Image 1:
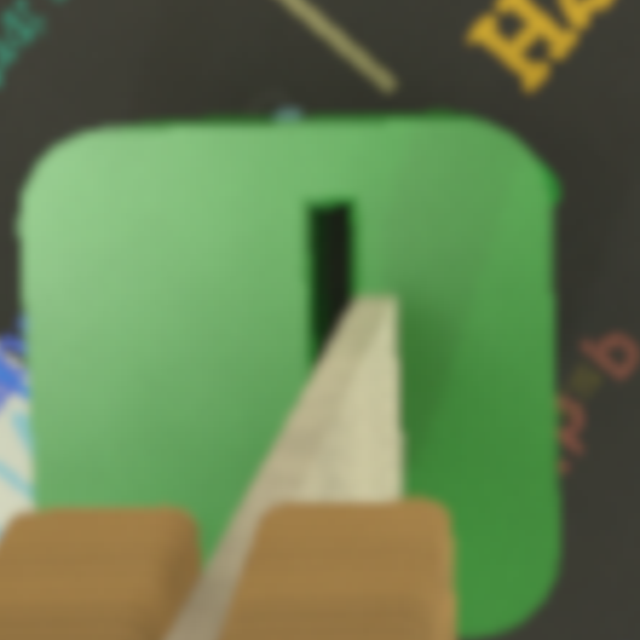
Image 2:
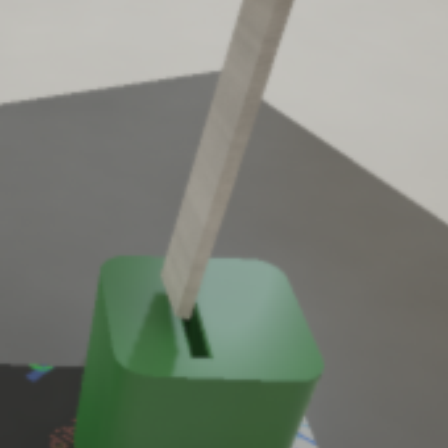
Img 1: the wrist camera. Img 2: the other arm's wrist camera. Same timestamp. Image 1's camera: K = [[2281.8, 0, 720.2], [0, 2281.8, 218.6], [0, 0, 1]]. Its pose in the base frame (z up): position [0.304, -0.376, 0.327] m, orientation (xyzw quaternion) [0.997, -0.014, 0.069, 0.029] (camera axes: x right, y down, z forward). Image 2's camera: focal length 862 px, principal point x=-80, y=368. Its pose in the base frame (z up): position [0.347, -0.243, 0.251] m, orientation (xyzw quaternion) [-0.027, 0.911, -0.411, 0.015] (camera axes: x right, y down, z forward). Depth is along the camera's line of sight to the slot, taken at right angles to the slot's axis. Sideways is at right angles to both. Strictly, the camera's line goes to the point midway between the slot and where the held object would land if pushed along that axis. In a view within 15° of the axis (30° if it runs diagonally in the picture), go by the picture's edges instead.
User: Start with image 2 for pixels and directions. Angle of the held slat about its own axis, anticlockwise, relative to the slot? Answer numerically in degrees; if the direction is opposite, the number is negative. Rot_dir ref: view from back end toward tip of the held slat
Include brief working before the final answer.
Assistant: Across its tip, its midline runs from x=167, y=295 to x=181, y=297
Matched to the slot, that would run from x=167, y=295 to x=181, y=297
So it's rolled about 0°
=> 0

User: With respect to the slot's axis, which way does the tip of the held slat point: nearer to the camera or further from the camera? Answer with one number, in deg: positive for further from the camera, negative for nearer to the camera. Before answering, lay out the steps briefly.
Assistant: Tip at x=174, y=296
50 mm back along its center line: x=244, y=71
If it were straight, that would be at x=225, y=79
The difference has a component of 14.6 px further from the camera
At about 2.09 px/mm, that's 14.6 / 2.09 = 7.0 mm
Its back end leans asin(7.0 / 50) = 8° that way, so its tip points nearer to the camera
=> -8

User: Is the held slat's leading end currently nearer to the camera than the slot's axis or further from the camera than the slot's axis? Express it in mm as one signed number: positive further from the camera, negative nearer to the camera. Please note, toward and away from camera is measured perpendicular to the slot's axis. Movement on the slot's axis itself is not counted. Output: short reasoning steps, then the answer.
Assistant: Tip at x=174, y=296, slot at x=193, y=328
Gap along the axis ≈ 3.2 mm
Pushed straight in, it lands at x=171, y=308
Its miss has a component of 15.5 px further from the camera
Scale that way ≈ 2.66 px/mm
Offset = 15.5 / 2.66 = 5.8 mm
=> +5.8

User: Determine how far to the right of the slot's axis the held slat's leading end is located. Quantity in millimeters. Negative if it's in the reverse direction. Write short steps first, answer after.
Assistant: Tip at x=174, y=296, slot at x=193, y=328
Gap along the axis ≈ 3.2 mm
Pushed straight in, it lands at x=171, y=308
Its miss has a component of 26.3 px to the left
Scale that way ≈ 4.65 px/mm
Offset = 26.3 / 4.65 = 5.7 mm
=> -5.7

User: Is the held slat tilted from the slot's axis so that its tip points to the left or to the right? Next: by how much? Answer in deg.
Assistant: 4 degrees left

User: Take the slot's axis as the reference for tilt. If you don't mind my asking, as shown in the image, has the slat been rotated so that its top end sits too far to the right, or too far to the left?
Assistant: Its top end sits 4° too far to the right.
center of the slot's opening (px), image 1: x=334, y=317
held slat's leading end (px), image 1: x=380, y=405
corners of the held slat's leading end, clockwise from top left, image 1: x=357, y=297, x=394, y=296, x=402, y=512, x=366, y=513
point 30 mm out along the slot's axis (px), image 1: x=321, y=358
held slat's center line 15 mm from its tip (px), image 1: x=359, y=455
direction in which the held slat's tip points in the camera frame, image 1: [-0.04, -0.17, 0.98]
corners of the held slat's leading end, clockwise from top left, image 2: x=160, y=275, x=173, y=277, x=189, y=319, x=175, y=317
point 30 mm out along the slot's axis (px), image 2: x=224, y=209
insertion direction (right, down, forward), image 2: [0.01, 0.75, 0.66]
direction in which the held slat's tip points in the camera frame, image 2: [-0.10, 0.81, 0.57]
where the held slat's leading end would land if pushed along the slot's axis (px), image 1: x=380, y=400

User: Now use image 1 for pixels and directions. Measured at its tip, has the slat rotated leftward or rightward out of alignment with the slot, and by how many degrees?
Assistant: Rightward, 6°

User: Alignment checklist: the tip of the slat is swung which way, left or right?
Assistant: right
